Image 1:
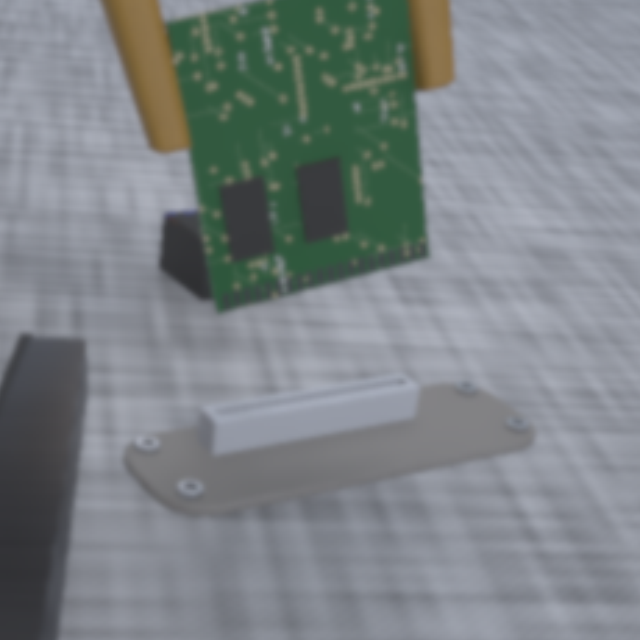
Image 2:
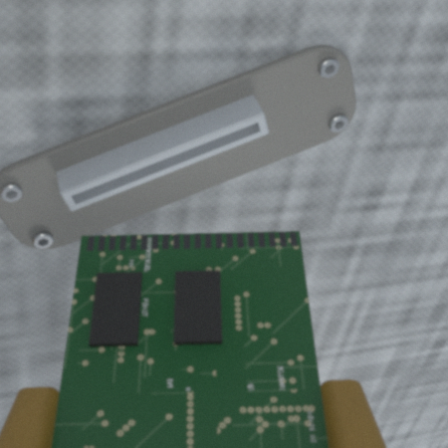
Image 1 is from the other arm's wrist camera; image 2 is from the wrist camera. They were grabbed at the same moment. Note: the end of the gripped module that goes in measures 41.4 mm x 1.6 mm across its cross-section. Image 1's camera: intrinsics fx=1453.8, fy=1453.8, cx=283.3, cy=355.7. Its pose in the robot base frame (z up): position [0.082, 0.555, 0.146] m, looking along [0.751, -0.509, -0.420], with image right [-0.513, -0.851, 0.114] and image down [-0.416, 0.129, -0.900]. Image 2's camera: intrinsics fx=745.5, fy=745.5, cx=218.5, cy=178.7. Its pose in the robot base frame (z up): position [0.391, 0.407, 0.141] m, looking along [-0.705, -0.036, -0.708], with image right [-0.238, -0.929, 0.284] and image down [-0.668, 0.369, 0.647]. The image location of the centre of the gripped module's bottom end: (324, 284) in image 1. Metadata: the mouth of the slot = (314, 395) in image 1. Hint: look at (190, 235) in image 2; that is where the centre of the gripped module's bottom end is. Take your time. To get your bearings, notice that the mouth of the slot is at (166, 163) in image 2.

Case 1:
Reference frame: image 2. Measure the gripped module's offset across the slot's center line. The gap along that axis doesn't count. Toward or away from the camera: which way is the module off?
Toward the camera
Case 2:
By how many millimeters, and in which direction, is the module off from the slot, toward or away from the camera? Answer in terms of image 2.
1 mm toward the camera
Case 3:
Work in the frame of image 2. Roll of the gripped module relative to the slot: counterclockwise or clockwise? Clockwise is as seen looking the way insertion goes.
Clockwise
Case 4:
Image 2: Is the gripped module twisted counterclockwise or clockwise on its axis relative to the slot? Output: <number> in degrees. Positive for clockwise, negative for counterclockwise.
+13.7
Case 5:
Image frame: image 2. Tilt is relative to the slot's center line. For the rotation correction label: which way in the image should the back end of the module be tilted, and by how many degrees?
Right, 15.2°
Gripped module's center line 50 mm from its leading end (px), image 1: (290, 22)
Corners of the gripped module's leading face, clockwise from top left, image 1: (216, 311), (425, 255), (429, 259), (218, 314)
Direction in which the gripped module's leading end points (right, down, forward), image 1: [0.13, 0.85, 0.52]
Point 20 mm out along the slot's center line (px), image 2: (190, 228)
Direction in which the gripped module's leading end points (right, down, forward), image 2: [-0.02, -0.70, 0.71]
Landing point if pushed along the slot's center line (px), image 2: (163, 160)
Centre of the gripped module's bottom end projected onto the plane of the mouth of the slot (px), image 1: (309, 393)
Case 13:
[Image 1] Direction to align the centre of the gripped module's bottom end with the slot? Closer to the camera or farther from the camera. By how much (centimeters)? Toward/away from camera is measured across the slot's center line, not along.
Closer, 0.1 cm
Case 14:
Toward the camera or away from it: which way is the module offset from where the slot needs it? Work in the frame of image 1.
Away
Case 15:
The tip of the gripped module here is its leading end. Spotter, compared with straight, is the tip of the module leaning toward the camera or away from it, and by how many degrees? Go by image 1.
Away from the camera, 7.7°
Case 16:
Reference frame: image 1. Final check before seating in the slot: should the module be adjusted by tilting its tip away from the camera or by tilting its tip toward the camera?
It should be adjusted by tilting its tip 7.7° toward the camera.
